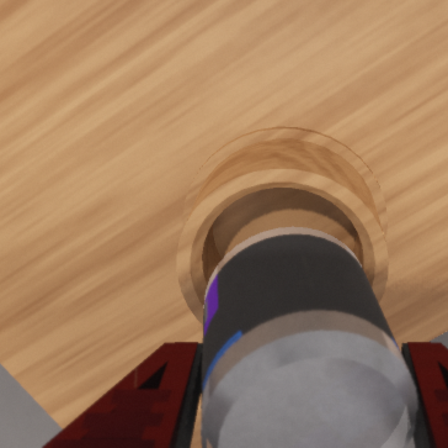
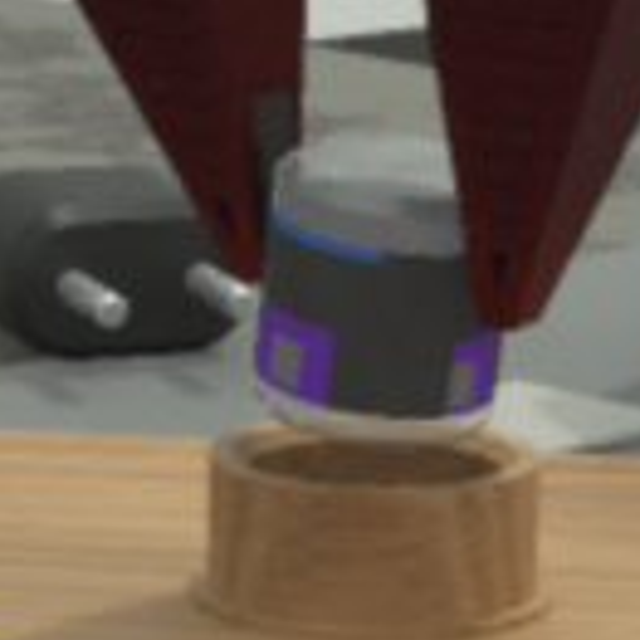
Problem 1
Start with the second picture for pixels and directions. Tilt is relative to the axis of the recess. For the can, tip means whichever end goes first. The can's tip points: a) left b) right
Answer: a
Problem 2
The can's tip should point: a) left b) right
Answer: b
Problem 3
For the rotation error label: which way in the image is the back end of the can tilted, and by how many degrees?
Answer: Right, 6°
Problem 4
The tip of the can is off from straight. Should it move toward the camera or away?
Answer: toward
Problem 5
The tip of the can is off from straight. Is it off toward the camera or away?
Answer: away
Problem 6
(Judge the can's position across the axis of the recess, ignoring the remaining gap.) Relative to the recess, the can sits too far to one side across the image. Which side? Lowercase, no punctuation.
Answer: left
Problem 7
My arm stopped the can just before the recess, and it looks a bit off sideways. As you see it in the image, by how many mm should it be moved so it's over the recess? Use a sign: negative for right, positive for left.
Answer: -0.6 mm
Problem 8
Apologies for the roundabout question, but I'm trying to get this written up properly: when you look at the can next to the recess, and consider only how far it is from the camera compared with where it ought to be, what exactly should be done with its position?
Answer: Move it farther from the camera
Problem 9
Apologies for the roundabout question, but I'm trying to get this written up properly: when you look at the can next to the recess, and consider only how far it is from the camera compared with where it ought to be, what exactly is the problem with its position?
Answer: It's too close to the camera
